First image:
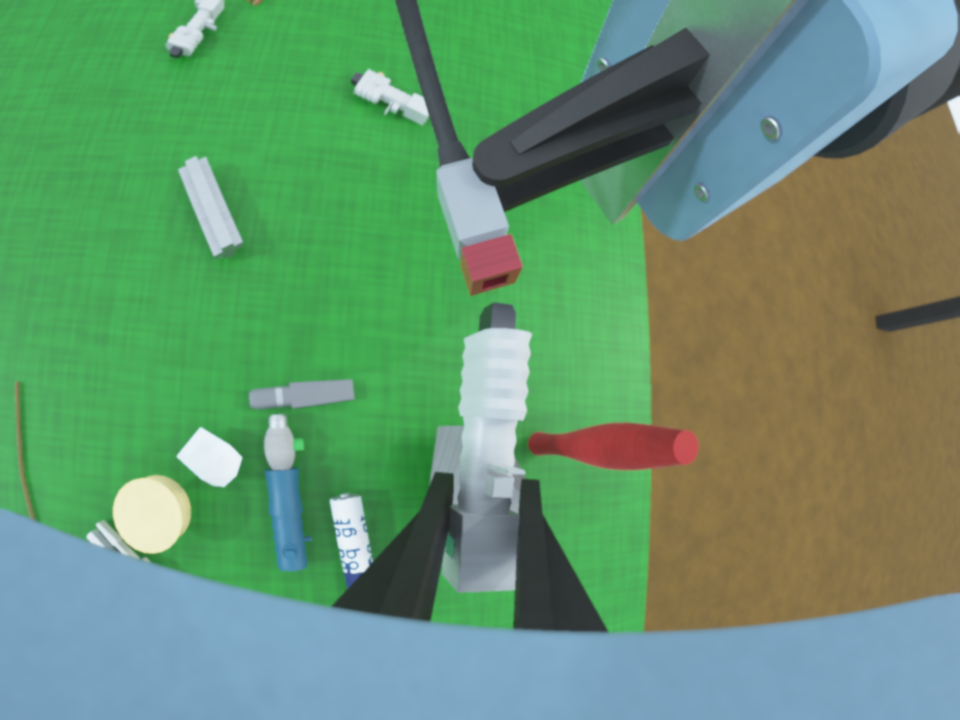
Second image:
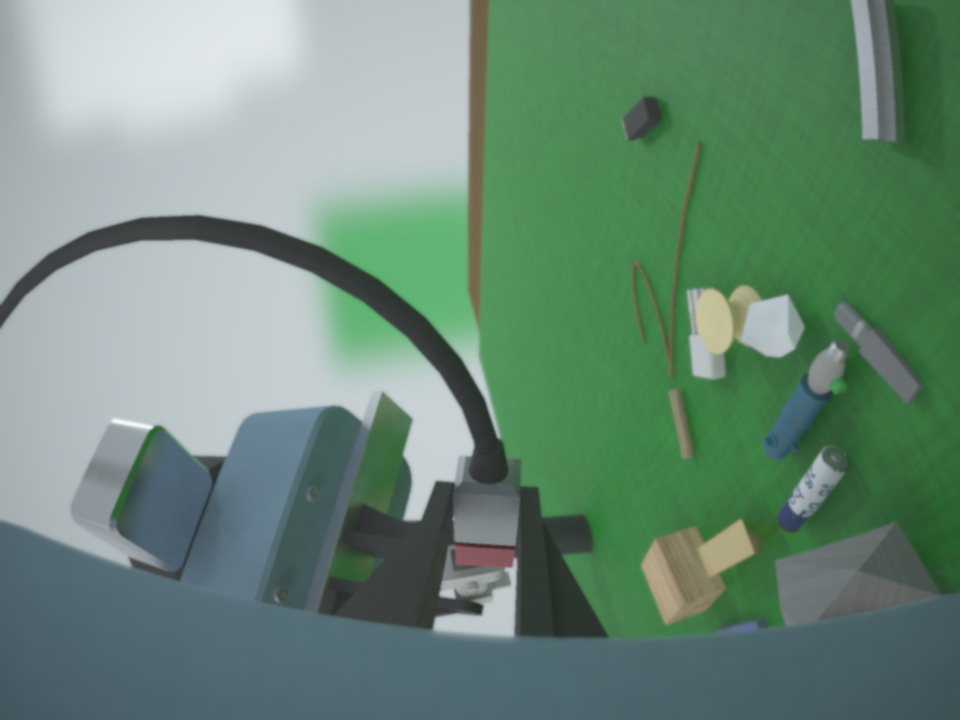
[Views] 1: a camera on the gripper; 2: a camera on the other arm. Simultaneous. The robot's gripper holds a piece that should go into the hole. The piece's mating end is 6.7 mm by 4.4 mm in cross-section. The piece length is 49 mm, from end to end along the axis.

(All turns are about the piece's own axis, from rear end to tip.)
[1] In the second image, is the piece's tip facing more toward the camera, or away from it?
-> Toward

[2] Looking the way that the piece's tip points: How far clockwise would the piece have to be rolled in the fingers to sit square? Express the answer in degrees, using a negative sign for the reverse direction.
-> -22
